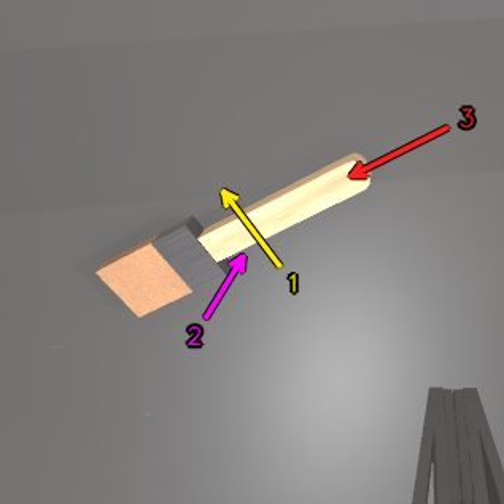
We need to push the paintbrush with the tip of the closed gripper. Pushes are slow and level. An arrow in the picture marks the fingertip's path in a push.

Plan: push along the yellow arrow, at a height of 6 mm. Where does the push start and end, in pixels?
From [279, 265] to [223, 192]

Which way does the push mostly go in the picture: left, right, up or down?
up

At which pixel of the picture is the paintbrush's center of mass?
[214, 243]

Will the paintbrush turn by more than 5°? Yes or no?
Yes
